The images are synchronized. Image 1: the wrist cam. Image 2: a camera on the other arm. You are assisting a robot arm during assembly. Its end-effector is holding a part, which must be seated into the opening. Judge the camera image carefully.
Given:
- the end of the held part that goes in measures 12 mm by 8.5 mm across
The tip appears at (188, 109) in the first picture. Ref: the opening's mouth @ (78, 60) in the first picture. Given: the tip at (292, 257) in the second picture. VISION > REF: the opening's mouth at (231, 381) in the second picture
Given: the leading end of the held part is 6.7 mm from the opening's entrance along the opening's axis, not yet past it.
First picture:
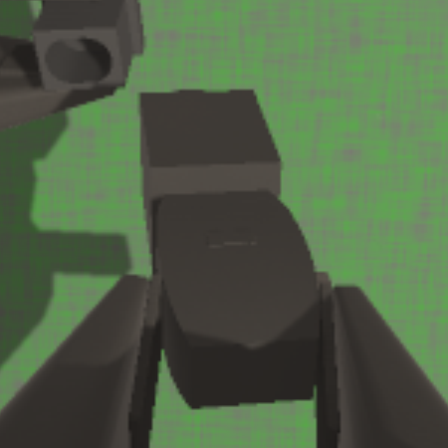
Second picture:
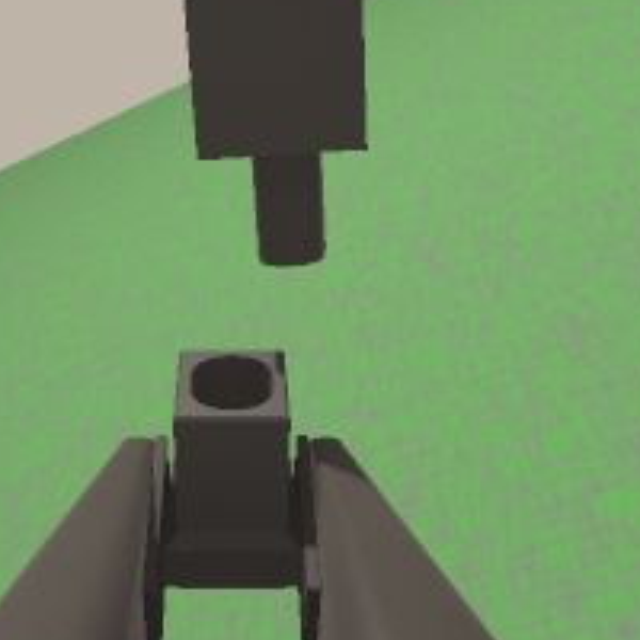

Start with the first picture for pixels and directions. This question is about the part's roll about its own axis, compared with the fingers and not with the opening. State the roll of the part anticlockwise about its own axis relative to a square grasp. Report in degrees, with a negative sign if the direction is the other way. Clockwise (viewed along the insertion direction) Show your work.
Across its tip, its midline runs from (158, 110) to (217, 108)
Square in the fingers, that would run from (158, 110) to (217, 108)
So it's rolled about 0°
Answer: 0
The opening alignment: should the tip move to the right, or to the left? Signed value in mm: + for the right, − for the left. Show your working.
Tip at (188, 109), opening at (78, 60)
Gap along the axis ≈ 6.7 mm
Pushed straight in, it lands at (190, 92)
Its miss has a component of 116.4 px to the right
Scale that way ≈ 5.21 px/mm
Offset = 116.4 / 5.21 = 22.3 mm
Answer: -22.3
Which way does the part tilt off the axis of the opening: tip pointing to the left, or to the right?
Left
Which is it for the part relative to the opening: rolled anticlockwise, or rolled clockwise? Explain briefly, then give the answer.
Across its tip, its midline runs from (158, 110) to (217, 108)
Matched to the opening, that would run from (159, 113) to (217, 105)
So it's rolled about 6° clockwise
Answer: Clockwise
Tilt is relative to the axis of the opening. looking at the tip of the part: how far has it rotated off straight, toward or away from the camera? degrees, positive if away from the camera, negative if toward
+8°
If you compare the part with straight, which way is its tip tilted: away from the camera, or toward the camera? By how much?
Away from the camera, 8 degrees
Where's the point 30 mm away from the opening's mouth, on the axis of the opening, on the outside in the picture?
(50, 143)
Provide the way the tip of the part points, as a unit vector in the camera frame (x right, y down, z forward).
[-0.15, -0.54, 0.83]
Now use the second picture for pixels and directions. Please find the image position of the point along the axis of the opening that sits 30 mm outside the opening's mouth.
(231, 117)
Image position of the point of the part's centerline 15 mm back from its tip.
(285, 136)
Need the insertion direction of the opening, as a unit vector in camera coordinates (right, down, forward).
[0.00, 0.86, 0.51]
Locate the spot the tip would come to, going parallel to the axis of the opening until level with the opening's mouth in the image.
(291, 305)
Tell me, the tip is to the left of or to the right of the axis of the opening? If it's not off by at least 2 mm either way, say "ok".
Right
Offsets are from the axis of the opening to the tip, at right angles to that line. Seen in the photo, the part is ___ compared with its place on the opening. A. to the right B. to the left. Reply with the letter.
A
